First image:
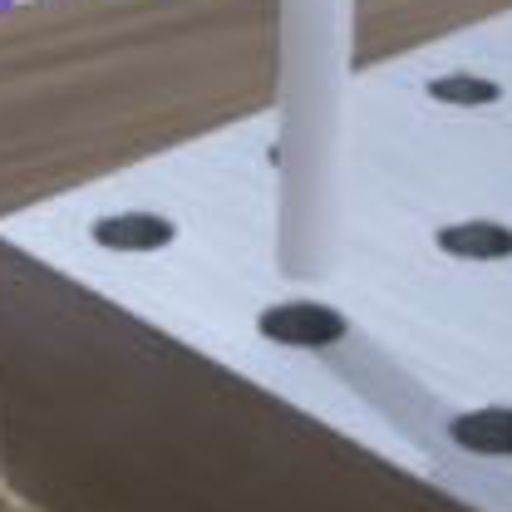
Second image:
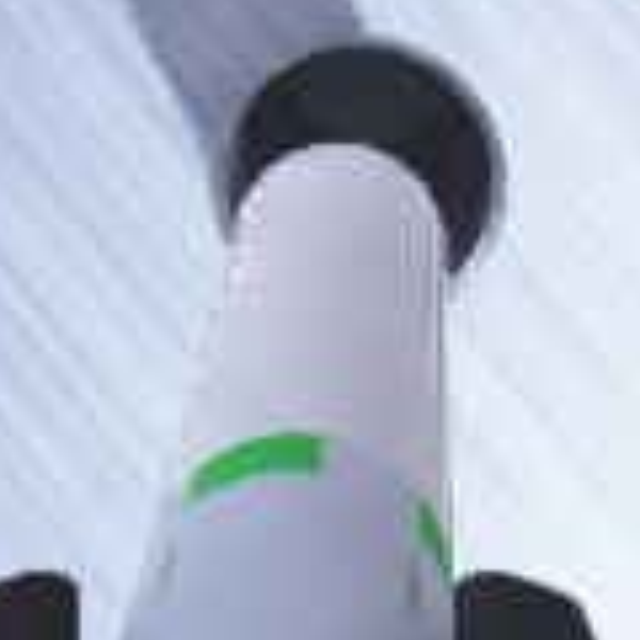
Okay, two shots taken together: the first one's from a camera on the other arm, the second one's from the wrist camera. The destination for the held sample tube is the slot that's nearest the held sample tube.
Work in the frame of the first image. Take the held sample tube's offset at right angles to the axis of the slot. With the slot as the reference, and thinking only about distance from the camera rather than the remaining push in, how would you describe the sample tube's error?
Further from the camera than the target
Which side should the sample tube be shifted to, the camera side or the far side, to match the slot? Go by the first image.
The camera side, 1.3 mm.
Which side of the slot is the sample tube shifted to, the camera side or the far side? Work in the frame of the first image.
The far side, 1.3 mm.
